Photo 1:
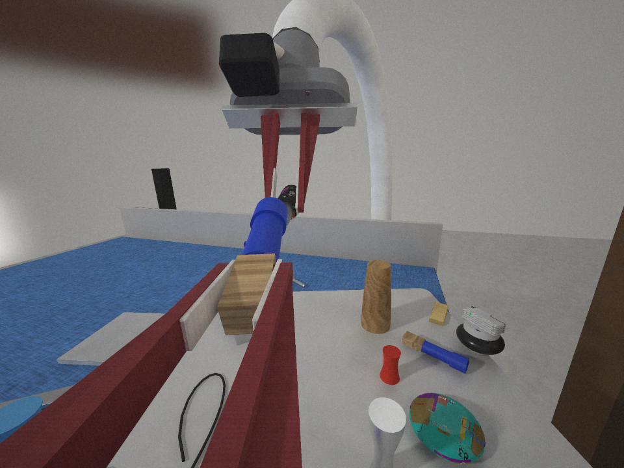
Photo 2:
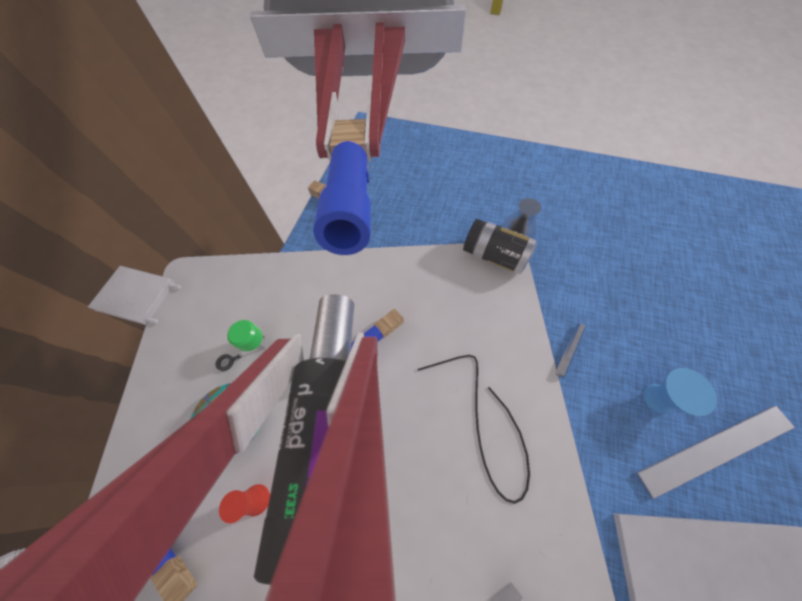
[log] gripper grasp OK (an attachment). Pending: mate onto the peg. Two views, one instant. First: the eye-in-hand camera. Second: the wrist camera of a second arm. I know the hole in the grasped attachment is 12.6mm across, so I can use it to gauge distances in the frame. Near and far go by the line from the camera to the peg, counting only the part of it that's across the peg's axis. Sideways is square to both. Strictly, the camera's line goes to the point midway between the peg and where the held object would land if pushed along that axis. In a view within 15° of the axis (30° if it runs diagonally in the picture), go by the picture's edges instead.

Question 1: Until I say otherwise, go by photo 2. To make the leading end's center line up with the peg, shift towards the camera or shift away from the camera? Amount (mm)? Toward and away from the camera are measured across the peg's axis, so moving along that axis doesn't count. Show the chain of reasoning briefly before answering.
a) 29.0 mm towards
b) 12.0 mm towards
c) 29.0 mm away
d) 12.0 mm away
Photo 2: leading end at [342, 234], peg at [336, 304]
Photo 1: leading end at [271, 211], peg at [281, 219]
Let g be the gap along the axis, d the offset away from photo 2's camera, and s the offset to the right in photo 2
s ≈ -1.3 mm
In photo 2 it looks 23.7 mm out along the axis: 0.85 g - 0.52 d = 23.7
In photo 1 it looks -1.8 mm out along the axis: 0.36 g + 0.7 d + 0.62 s = -1.8
Solving: g = 20.5 mm, d = -12.0 mm
Answer: d
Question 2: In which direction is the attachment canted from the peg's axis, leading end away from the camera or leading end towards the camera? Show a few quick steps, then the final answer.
Leading end at [342, 234]
50 mm back along its center line: [349, 163]
If it were straight, that would be at [353, 149]
The difference has a component of 14.5 px away from the camera
At about 2.07 px/mm, that's 14.5 / 2.07 = 7.0 mm
Its back end leans asin(7.0 / 50) = 8° that way, so its leading end points towards the camera
Answer: towards
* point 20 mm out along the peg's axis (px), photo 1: [276, 229]
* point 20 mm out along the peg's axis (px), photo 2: [342, 258]
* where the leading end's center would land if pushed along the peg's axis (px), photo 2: [335, 283]
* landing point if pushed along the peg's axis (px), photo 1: [277, 202]
